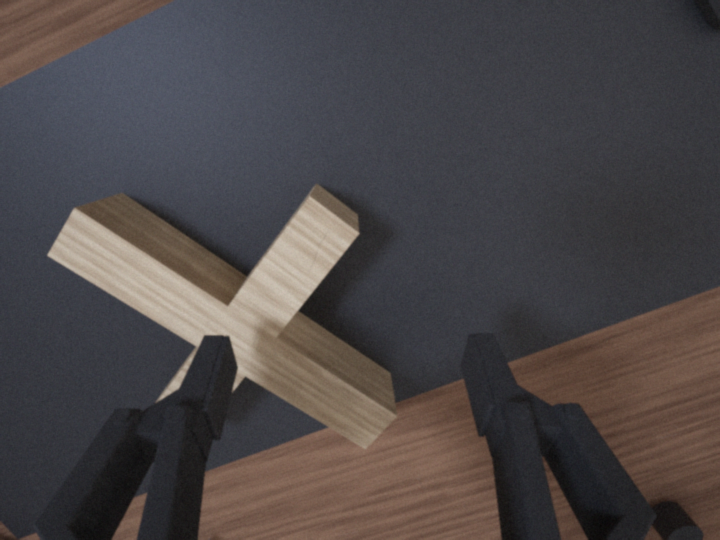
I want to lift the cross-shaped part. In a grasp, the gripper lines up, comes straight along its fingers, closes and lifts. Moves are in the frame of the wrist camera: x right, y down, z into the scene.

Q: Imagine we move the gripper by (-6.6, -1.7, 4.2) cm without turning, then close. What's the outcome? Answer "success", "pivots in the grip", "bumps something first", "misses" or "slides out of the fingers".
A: bumps something first

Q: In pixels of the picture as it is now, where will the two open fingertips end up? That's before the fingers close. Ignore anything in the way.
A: (116, 296) and (296, 295)

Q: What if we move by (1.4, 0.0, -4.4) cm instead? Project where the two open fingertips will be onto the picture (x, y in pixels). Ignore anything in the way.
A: (236, 386) and (561, 382)

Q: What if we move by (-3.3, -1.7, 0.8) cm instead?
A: (150, 300) and (370, 299)
